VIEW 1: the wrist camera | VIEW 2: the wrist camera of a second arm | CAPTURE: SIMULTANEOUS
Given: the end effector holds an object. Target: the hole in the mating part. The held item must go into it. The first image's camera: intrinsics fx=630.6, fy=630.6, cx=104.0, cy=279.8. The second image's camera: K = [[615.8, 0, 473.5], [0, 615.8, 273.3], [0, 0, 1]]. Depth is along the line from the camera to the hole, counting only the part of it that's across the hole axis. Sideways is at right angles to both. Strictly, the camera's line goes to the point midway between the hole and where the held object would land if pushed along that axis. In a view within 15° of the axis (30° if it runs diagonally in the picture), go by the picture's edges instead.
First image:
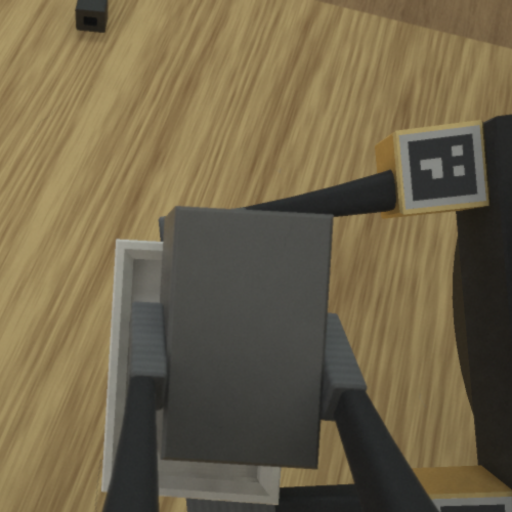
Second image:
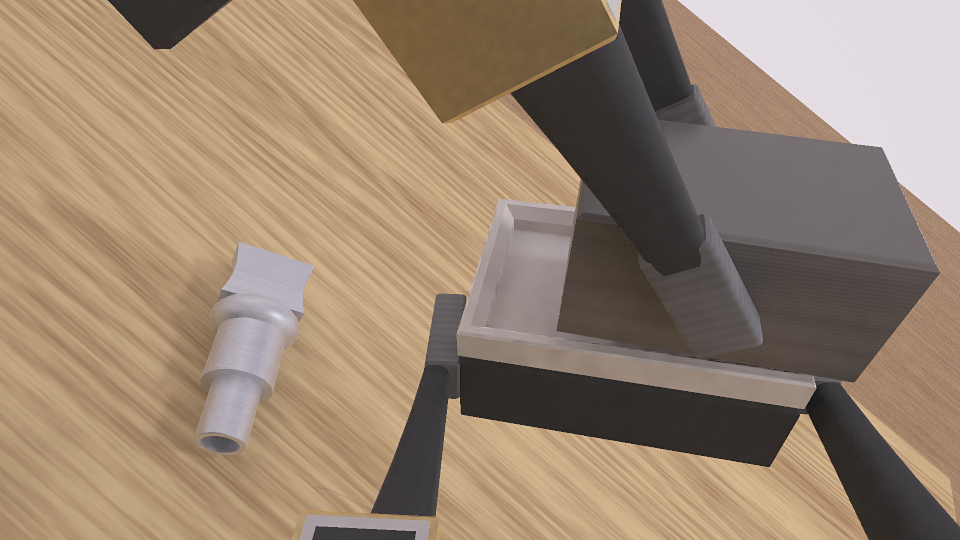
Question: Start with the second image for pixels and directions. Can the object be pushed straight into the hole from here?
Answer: Not yet. Swing the object's tail end 3 degrees left, pivoting on its leading end. Move the object 10.7 mm left and 2.4 mm to the far side. Then slide it straight in.
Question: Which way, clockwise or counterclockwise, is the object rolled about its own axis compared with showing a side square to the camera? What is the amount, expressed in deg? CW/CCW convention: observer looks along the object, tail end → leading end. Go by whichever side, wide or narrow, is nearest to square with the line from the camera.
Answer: counterclockwise, 17 degrees
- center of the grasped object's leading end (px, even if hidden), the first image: (222, 326)
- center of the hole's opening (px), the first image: (197, 373)
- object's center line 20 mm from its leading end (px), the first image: (243, 336)
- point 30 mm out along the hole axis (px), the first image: (216, 409)
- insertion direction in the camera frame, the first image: [0.05, -0.05, 1.00]
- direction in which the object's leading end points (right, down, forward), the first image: [0.01, -0.01, 1.00]
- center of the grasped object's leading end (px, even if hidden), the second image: (695, 295)
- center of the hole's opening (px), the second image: (631, 276)
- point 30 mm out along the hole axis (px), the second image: (665, 118)
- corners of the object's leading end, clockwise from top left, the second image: (576, 227), (815, 263), (846, 380), (560, 331)
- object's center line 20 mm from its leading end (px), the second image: (734, 198)
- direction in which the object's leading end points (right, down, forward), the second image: [-0.02, 0.71, 0.71]
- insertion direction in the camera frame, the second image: [0.02, 0.74, 0.68]
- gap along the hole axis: 1.4 mm
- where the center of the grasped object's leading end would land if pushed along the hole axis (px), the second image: (693, 301)
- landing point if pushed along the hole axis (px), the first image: (221, 325)
